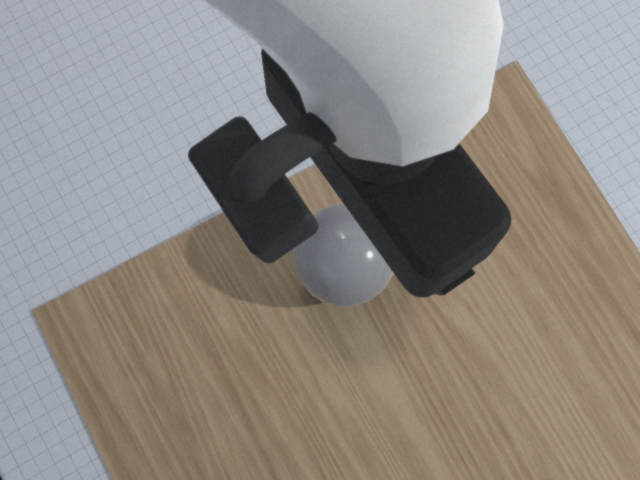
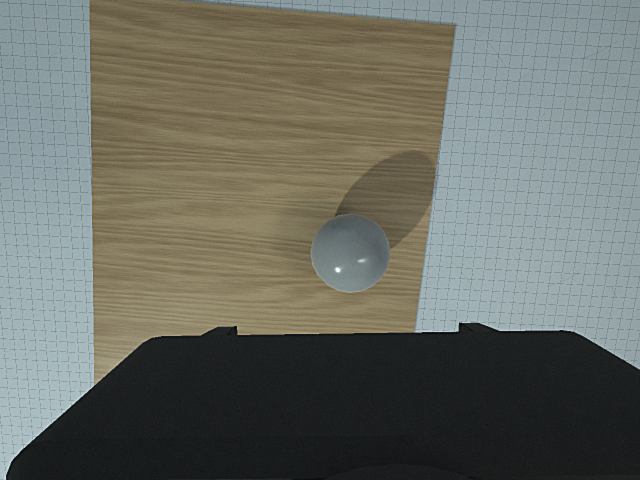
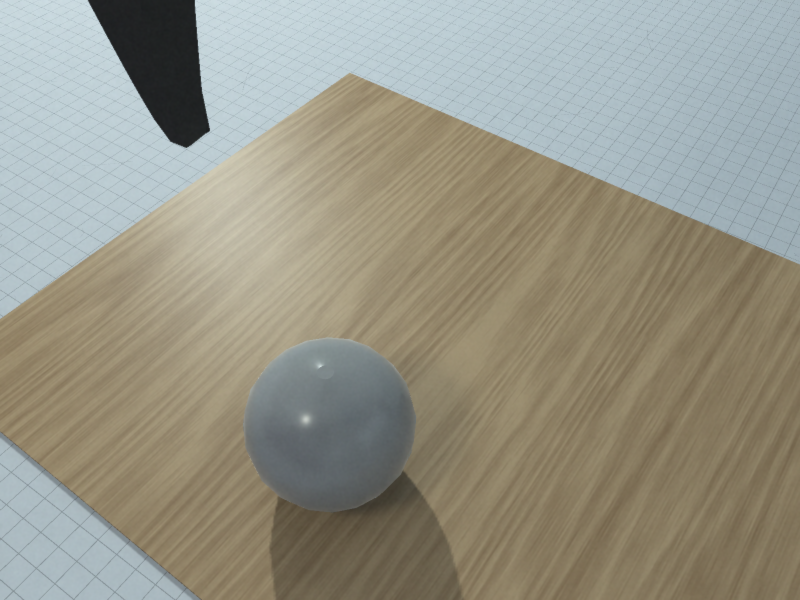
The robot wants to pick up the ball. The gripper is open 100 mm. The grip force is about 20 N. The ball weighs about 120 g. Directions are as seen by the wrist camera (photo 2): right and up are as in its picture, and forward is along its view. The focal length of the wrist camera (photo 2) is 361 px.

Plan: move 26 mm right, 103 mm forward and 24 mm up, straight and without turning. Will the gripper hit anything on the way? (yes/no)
no
